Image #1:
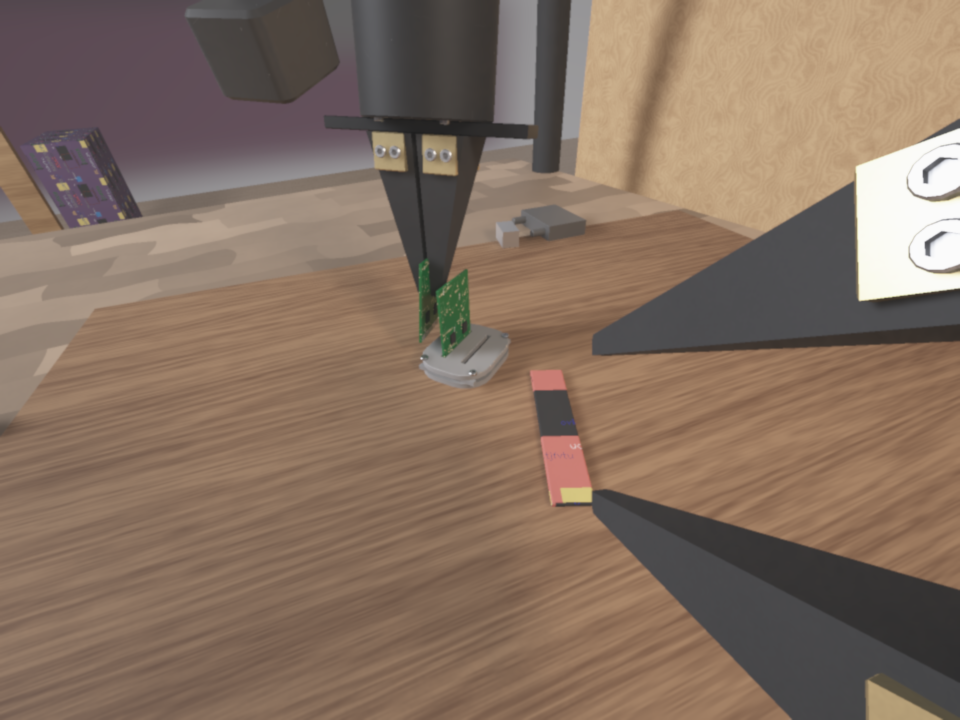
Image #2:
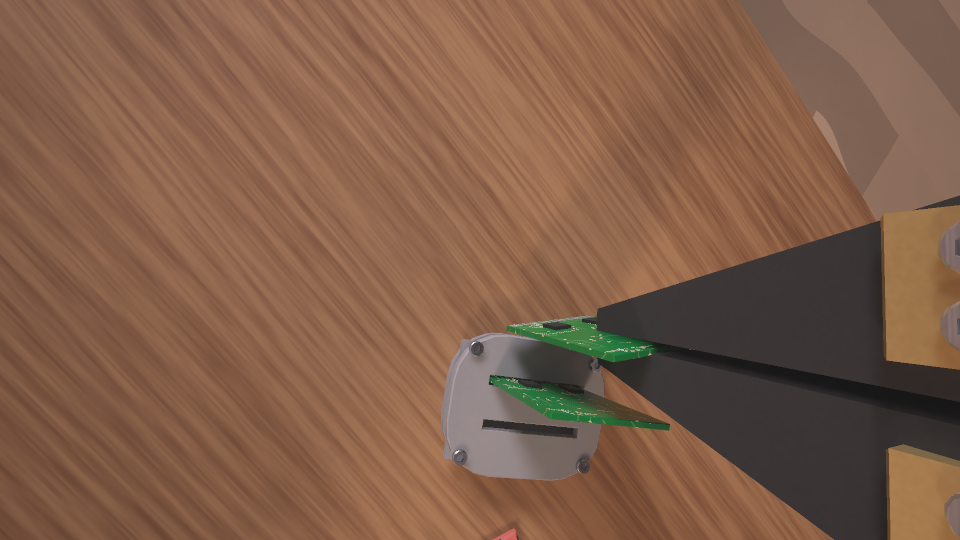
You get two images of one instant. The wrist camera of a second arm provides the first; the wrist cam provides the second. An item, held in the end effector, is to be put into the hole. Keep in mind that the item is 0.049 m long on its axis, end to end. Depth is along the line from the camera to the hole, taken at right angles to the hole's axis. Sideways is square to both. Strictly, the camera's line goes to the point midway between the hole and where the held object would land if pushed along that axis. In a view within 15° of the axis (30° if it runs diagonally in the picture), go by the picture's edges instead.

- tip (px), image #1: (429, 332)
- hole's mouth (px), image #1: (476, 348)
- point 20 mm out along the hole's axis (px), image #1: (475, 320)
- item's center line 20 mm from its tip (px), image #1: (429, 302)
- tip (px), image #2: (549, 322)
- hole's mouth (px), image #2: (532, 429)
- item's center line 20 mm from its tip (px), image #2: (588, 331)
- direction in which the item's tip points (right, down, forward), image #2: [-0.40, -0.01, 0.92]
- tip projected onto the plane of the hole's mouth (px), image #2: (546, 322)
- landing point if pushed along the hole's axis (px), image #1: (429, 335)
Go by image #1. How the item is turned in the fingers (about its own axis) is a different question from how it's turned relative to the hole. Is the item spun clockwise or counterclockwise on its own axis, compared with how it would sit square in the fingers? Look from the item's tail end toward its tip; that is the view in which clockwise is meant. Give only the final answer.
counterclockwise
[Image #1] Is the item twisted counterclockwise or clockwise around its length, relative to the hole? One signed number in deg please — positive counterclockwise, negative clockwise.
+14
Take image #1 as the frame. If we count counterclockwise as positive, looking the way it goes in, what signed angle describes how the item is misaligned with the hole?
14°
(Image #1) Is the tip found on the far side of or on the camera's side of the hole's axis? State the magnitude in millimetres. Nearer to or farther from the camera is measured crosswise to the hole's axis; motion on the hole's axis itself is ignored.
19.0 mm to the far side
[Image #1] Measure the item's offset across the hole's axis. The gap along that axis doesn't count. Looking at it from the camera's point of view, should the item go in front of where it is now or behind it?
front
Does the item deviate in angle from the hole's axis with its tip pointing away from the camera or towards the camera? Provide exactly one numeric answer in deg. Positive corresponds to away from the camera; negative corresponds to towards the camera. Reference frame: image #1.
-6
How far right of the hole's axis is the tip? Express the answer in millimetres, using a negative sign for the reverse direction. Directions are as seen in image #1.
-28.4
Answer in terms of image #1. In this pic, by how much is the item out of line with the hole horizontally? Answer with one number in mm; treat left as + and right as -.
+28.4 mm
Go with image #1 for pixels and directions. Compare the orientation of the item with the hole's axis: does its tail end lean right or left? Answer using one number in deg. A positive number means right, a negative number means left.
+7
